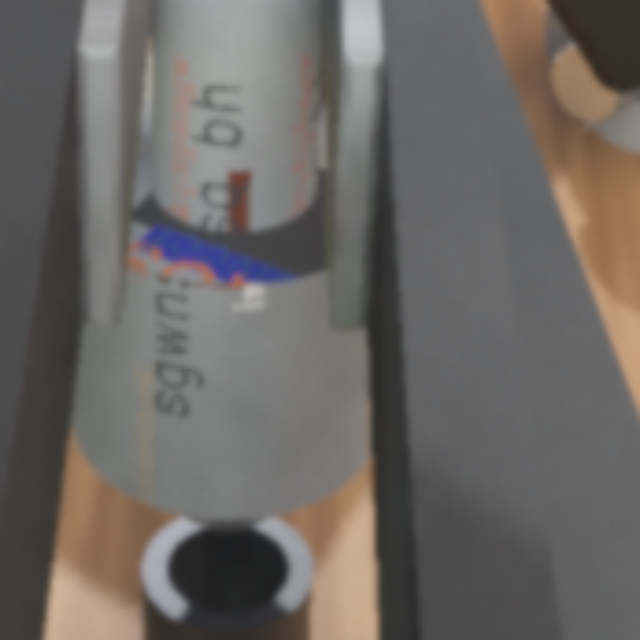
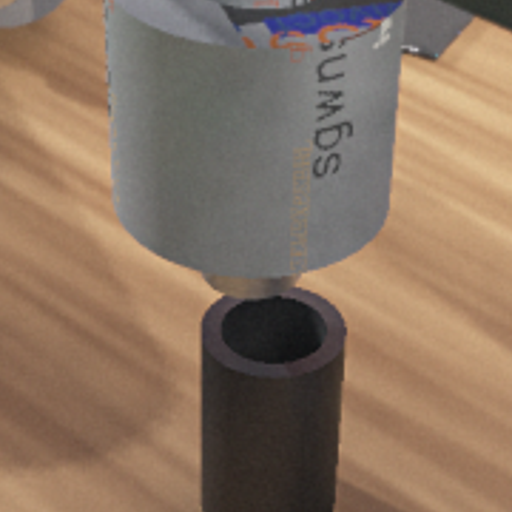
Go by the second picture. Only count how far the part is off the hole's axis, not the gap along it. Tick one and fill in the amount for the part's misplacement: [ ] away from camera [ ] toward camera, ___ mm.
Away from camera, 1.6 mm
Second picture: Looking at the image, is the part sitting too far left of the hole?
Yes
